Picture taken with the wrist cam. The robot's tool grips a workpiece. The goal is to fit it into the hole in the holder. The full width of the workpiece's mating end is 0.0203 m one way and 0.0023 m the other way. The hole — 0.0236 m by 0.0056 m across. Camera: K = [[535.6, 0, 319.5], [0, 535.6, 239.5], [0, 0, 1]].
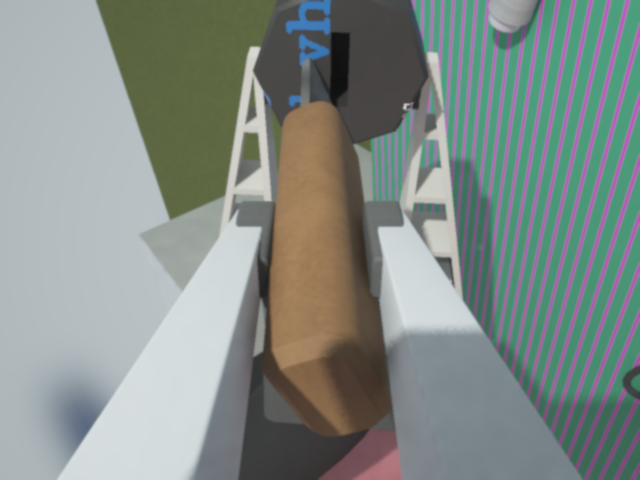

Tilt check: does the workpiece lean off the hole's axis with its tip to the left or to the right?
left
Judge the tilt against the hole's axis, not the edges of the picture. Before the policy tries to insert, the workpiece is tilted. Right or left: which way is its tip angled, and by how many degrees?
Left, 4.7 degrees
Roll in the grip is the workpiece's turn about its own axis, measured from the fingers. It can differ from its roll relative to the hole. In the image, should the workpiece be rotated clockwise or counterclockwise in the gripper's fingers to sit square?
clockwise
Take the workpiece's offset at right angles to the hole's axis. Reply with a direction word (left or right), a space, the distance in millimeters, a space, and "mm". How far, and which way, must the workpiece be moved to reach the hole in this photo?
right 6 mm
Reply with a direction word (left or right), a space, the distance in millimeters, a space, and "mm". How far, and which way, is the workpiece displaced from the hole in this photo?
left 6 mm
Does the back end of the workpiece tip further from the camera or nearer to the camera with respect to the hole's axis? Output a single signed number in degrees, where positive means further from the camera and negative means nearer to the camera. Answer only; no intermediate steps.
-3.6
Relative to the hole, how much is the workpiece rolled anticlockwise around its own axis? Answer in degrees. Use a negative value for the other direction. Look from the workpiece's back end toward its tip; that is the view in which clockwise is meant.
+23.2
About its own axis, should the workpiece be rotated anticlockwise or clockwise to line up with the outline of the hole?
clockwise
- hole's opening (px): [339, 71]
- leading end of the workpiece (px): [319, 81]
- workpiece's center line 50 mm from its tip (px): [322, 167]
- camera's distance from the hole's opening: 17.0 cm
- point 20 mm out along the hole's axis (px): [335, 103]
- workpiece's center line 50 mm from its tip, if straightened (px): [303, 176]
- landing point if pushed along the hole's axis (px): [320, 79]
